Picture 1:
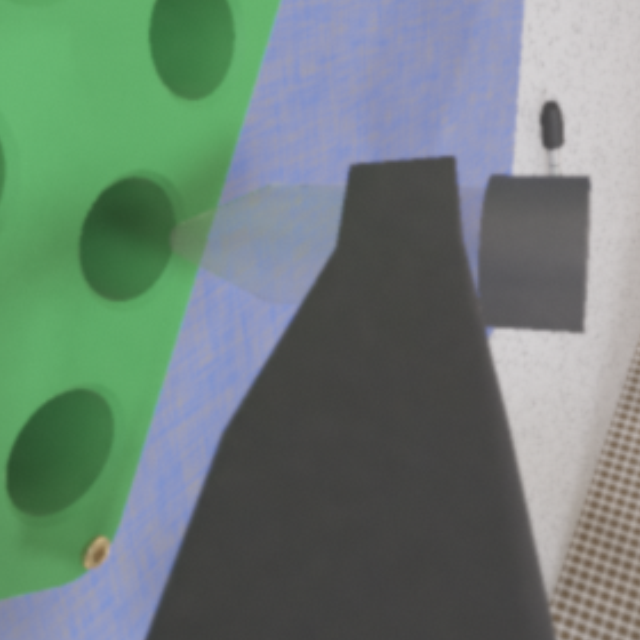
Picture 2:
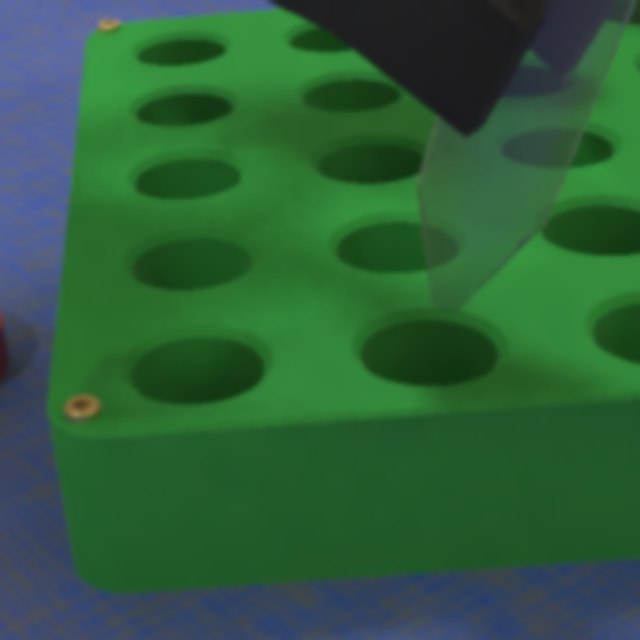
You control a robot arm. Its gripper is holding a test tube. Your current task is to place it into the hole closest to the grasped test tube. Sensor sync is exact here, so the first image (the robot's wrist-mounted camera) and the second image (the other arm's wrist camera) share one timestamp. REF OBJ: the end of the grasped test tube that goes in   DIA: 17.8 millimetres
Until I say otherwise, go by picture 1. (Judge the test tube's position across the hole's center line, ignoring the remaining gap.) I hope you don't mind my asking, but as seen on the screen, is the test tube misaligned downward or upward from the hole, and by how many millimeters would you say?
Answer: Upward, 1.9 mm

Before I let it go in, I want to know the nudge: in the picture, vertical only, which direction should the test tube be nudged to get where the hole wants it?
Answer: Down

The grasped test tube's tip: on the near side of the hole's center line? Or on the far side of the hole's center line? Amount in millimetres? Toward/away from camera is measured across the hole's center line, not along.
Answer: 0.7 mm to the far side

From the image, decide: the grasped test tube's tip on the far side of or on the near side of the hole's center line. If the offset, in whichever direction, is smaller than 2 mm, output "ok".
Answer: ok

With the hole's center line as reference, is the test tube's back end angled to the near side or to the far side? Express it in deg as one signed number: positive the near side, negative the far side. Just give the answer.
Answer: -9

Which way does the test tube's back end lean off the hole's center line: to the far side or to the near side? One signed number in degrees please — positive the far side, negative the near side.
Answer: 9

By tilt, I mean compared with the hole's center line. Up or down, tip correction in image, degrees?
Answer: Up 11°

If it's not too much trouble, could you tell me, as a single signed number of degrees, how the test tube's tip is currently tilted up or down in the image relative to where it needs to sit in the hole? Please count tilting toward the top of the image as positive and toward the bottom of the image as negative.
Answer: -11°

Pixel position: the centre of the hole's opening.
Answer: [136, 241]

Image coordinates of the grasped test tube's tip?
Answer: [177, 239]

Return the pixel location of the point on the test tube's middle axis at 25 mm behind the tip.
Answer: [331, 245]

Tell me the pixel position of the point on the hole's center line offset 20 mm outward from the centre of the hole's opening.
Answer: [239, 268]

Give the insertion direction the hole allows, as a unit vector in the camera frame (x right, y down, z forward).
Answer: [-0.89, -0.22, 0.41]

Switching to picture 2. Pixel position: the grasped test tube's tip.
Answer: [446, 301]

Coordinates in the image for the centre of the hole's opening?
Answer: [429, 345]

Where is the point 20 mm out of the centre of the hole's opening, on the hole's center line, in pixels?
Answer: [438, 211]

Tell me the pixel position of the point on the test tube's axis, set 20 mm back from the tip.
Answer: [492, 170]

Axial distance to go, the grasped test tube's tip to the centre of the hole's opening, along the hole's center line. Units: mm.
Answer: 7.1 mm

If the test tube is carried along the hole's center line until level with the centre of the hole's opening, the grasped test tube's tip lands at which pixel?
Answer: [442, 346]

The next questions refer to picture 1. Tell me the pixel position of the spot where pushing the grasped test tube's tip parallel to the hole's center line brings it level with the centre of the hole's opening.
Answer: [143, 230]

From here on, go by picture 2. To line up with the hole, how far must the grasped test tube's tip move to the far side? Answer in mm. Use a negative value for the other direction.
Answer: 0.2

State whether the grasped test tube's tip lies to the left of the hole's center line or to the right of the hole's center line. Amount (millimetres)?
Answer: 2.0 mm right
